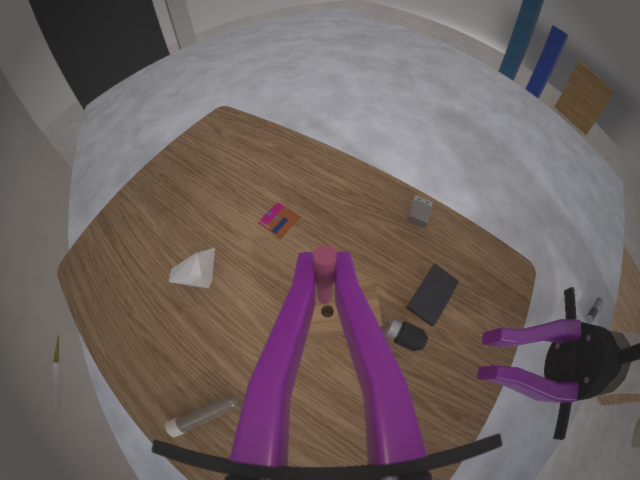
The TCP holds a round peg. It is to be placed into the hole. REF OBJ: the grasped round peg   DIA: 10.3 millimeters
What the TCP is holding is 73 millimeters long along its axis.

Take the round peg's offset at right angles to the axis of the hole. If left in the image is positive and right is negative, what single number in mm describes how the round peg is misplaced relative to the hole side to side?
+2.2 mm
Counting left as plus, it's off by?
2.2 mm
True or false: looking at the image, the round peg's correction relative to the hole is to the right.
True
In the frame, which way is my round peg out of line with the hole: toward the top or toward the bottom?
top
